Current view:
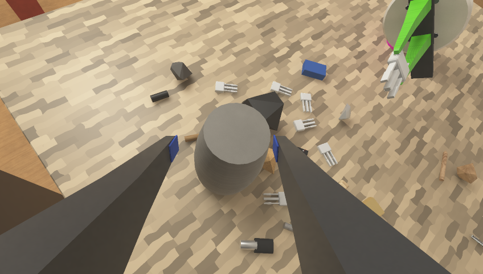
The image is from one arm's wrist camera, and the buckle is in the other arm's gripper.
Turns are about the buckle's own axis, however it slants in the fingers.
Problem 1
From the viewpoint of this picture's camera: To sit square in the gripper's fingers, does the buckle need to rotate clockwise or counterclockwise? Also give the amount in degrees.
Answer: 13° clockwise
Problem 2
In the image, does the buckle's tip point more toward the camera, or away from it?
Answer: toward
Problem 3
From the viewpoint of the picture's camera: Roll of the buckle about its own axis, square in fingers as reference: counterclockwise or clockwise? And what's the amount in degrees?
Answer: 13° counterclockwise
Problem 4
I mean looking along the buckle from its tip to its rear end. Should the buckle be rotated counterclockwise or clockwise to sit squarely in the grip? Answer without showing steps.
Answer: clockwise
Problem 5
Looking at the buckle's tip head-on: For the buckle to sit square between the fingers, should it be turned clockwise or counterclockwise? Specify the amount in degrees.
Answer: 13° clockwise
